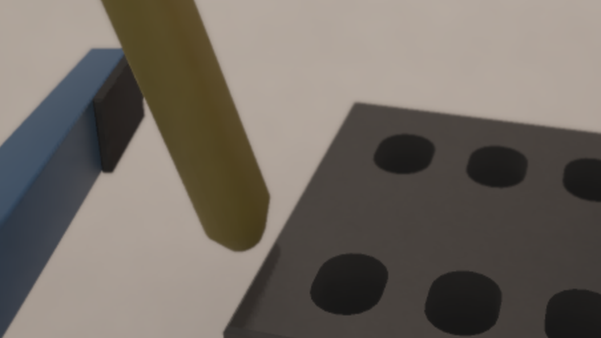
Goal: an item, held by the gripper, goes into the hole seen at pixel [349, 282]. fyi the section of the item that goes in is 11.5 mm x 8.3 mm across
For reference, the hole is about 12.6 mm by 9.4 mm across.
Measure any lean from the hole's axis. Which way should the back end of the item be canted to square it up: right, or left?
It should be canted right.

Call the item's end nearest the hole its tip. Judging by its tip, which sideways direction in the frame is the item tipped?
Right

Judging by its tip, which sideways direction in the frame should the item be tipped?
Left

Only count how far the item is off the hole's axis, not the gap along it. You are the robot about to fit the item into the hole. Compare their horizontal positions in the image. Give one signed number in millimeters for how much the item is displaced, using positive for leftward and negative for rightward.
+13.4 mm

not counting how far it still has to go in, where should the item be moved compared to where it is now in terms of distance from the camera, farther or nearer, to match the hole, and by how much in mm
nearer, 8.7 mm

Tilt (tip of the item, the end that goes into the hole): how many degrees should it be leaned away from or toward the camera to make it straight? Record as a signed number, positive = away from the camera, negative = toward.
-3°

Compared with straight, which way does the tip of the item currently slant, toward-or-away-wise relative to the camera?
Away from the camera

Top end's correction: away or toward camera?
away

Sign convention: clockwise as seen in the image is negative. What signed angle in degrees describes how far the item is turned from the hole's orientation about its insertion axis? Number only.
3
